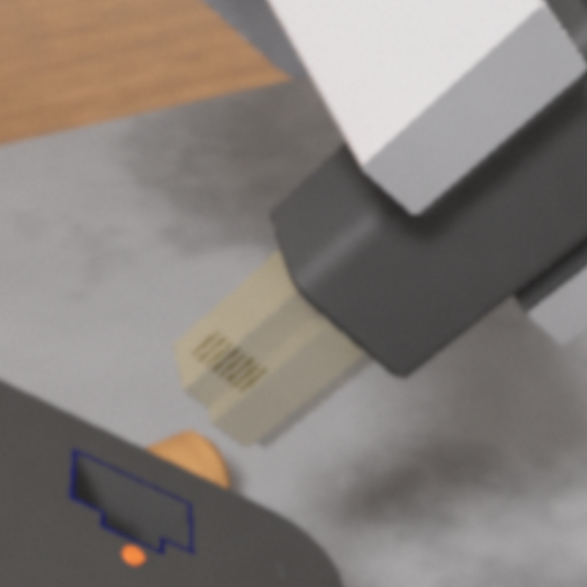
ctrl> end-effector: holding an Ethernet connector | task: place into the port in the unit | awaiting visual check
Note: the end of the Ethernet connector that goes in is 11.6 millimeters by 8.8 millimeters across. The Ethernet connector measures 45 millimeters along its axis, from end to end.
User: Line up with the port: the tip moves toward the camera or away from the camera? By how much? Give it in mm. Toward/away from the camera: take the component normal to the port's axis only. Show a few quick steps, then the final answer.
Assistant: Tip at (218, 398), port at (133, 501)
Gap along the axis ≈ 10.5 mm
Pushed straight in, it lands at (165, 477)
Its miss has a component of 37.7 px away from the camera
Scale that way ≈ 5.1 px/mm
Offset = 37.7 / 5.1 = 7.4 mm
Final answer: 7.4 mm toward

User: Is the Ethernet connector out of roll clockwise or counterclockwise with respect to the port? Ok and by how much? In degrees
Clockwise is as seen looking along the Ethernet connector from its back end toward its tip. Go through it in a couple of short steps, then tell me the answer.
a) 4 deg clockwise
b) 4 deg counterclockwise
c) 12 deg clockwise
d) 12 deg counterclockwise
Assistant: Across its tip, its midline runs from (176, 368) to (257, 427)
Matched to the port, that would run from (175, 360) to (259, 434)
So it's rolled about 12° counterclockwise
Final answer: d

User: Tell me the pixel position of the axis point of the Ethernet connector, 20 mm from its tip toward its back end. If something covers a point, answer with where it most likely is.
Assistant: (378, 263)

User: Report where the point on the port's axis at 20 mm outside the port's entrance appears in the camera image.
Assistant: (241, 338)
